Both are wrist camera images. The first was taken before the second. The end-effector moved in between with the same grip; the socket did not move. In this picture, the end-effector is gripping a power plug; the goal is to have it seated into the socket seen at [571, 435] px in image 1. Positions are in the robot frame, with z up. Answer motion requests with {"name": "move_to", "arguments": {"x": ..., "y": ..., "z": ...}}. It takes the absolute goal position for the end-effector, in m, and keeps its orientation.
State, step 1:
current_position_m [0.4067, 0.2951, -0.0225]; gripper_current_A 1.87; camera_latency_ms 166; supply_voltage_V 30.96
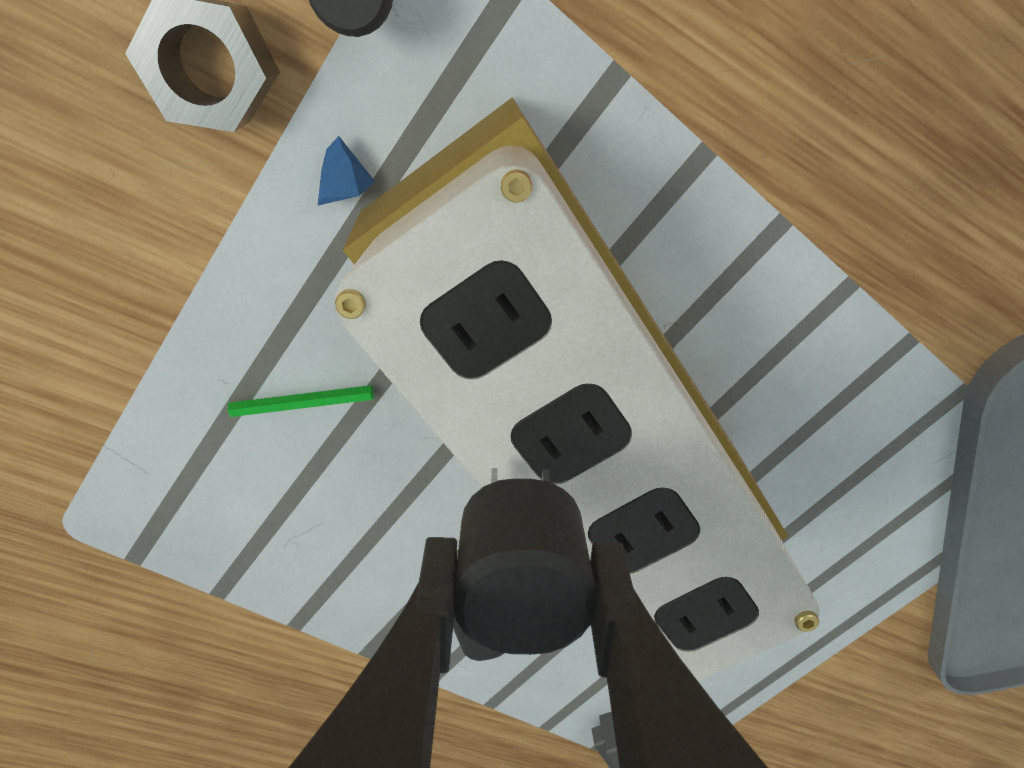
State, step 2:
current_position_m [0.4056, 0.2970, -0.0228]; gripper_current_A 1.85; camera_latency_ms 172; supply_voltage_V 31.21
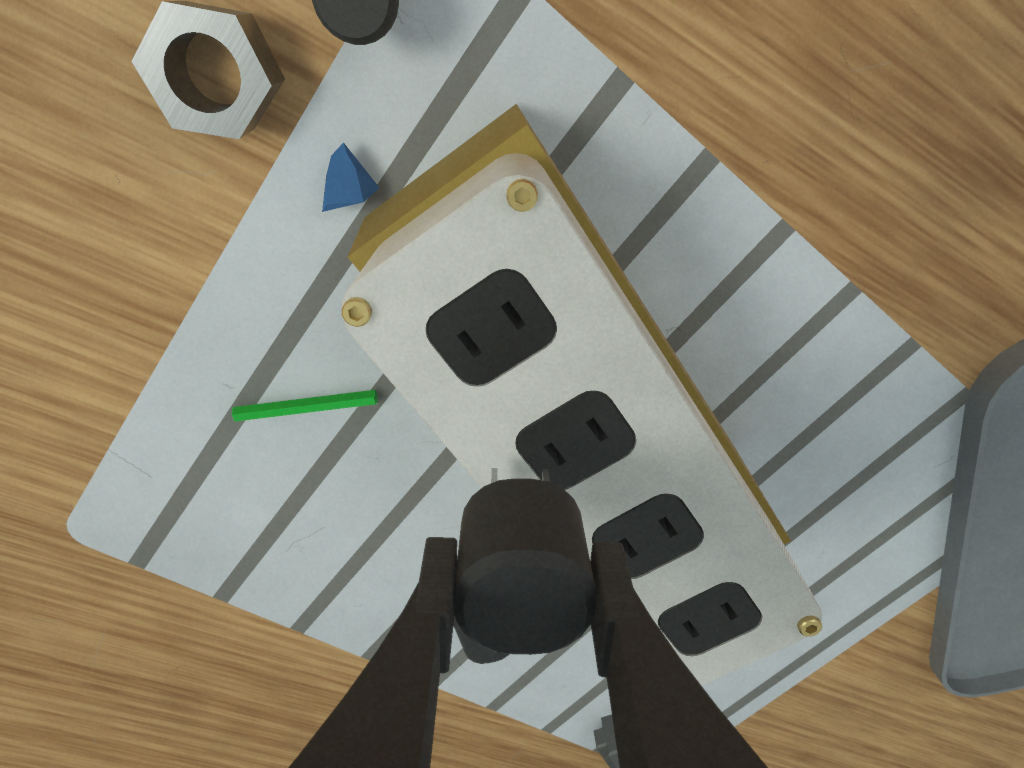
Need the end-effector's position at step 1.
[0.4067, 0.2951, -0.0225]
